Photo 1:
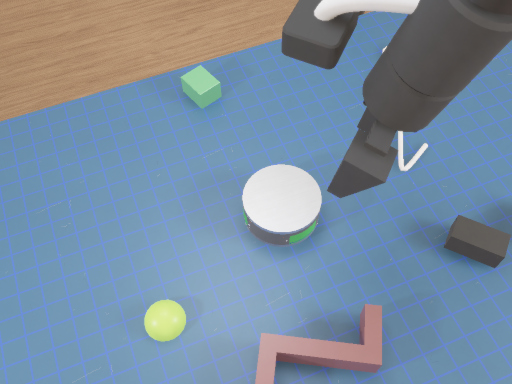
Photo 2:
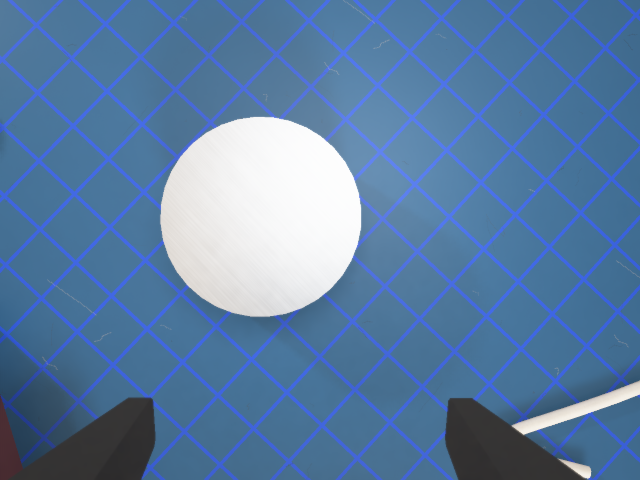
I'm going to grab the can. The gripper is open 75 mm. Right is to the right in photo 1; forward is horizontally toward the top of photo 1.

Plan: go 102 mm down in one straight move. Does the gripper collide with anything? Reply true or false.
false
